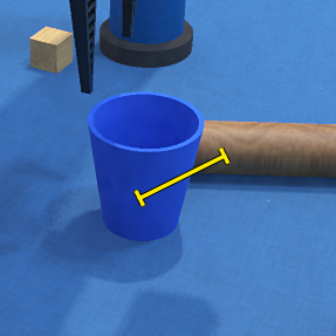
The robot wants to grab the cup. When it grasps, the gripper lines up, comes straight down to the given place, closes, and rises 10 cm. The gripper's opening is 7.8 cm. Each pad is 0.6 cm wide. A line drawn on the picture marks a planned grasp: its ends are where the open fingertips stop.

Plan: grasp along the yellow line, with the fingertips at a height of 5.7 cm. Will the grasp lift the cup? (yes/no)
no
